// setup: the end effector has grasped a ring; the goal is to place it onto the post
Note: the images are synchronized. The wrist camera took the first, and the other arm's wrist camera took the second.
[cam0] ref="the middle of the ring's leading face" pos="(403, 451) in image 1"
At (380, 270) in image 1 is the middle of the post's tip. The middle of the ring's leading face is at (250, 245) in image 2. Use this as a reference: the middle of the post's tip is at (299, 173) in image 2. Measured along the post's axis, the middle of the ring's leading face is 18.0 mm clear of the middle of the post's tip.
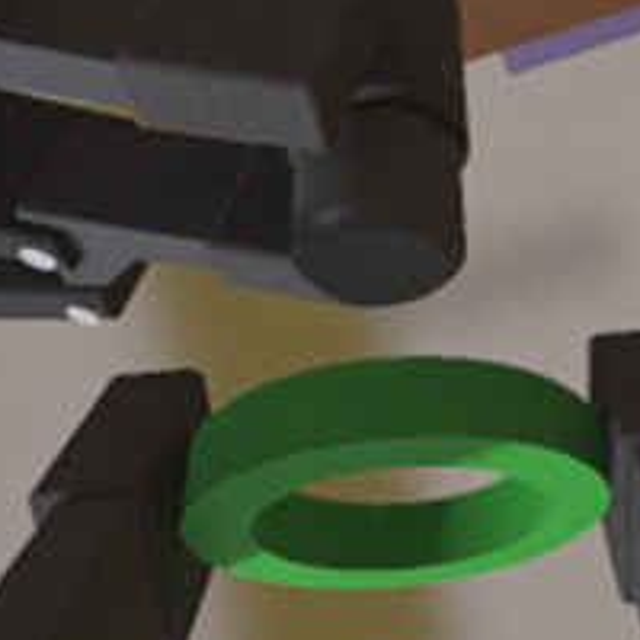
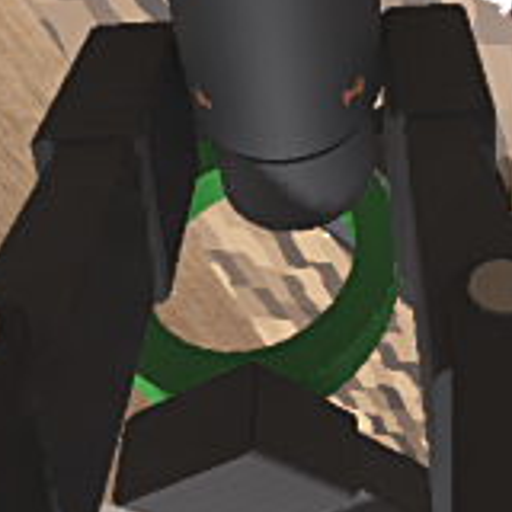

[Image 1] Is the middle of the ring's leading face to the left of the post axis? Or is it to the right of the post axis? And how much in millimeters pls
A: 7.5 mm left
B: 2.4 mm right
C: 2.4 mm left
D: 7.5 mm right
B
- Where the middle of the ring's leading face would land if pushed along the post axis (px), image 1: (401, 308)

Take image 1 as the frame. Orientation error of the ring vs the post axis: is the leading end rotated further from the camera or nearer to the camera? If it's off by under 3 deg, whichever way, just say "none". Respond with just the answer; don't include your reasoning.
none
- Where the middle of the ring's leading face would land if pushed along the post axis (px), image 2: (235, 168)
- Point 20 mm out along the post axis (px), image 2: (310, 257)

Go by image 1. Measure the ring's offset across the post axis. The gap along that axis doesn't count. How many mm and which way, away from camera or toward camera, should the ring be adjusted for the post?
8.1 mm toward the camera.

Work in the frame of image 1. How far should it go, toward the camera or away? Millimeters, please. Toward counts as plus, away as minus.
+8.1 mm
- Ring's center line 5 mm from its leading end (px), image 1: (404, 497)

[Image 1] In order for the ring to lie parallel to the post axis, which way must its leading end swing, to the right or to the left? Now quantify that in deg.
0 deg
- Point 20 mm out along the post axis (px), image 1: (379, 440)
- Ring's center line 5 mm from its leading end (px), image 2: (255, 264)
